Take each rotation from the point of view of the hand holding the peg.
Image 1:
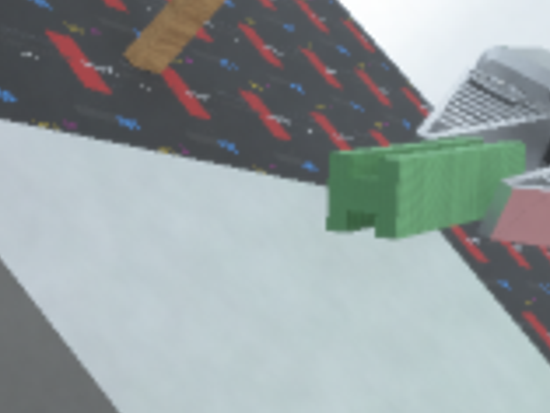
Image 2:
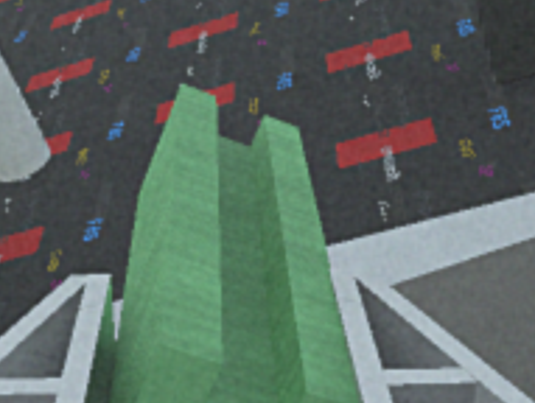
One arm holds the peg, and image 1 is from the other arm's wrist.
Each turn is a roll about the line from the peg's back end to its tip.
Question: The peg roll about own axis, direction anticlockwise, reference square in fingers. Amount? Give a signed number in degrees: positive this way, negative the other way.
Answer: -22.6
